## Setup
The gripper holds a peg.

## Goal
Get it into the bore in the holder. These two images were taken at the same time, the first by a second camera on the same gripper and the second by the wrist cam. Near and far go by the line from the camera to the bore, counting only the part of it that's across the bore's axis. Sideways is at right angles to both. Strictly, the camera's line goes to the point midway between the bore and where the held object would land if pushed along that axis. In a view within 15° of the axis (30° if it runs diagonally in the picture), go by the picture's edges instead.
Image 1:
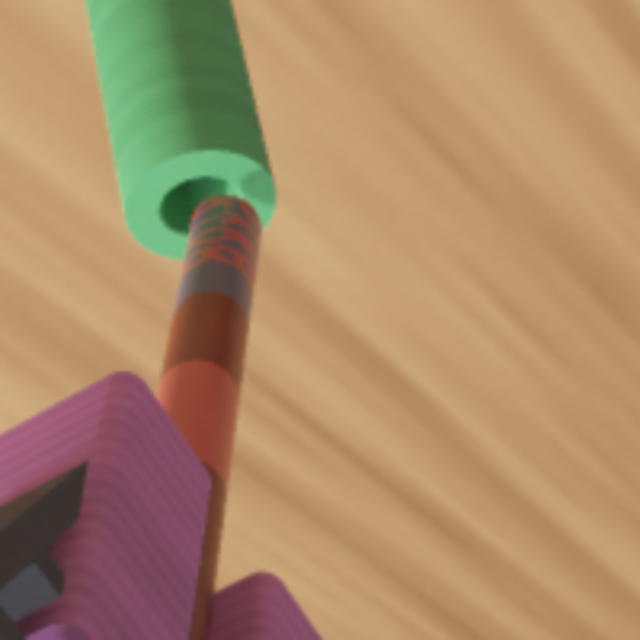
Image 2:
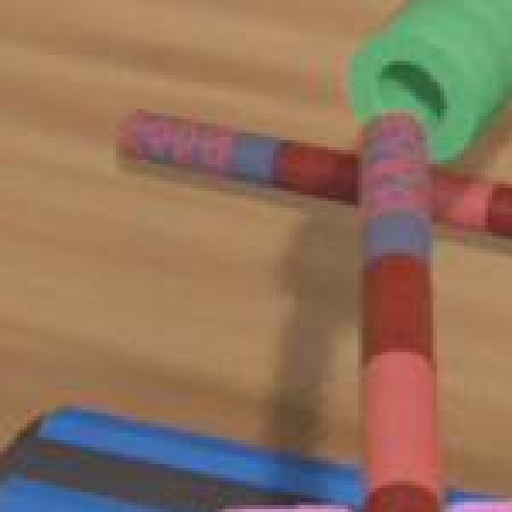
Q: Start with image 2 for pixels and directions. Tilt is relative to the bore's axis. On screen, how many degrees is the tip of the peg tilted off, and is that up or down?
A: 24°, up

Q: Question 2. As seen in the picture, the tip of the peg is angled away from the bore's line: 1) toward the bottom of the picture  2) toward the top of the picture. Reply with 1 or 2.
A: 2

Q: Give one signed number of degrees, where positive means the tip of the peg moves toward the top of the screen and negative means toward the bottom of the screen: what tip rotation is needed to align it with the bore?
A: -24

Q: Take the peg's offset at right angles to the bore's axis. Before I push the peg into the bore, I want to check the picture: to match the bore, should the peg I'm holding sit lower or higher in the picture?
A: higher

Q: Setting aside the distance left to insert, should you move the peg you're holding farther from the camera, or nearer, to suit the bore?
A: Nearer

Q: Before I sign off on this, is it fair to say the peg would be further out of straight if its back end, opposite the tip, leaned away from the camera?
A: No
